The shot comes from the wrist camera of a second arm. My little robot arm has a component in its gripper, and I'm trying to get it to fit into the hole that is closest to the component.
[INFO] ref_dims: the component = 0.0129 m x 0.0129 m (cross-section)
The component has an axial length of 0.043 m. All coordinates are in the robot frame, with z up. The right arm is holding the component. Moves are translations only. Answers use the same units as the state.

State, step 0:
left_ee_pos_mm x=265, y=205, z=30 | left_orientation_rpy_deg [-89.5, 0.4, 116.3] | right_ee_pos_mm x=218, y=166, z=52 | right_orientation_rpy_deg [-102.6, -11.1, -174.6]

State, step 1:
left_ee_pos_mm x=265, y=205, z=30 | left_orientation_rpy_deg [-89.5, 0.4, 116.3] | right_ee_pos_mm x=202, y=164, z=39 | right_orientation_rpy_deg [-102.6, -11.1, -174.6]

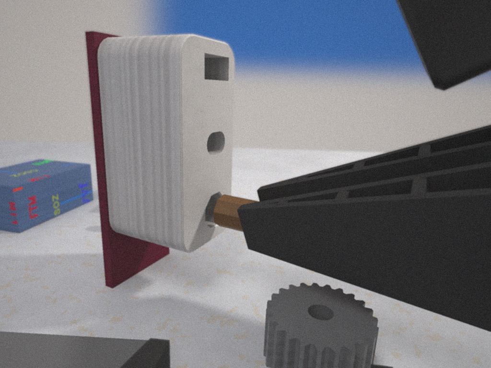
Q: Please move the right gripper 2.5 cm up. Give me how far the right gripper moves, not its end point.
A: x=0, y=0, z=25

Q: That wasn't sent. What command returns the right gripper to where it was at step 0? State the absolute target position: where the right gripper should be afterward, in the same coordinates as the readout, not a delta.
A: x=218, y=166, z=52
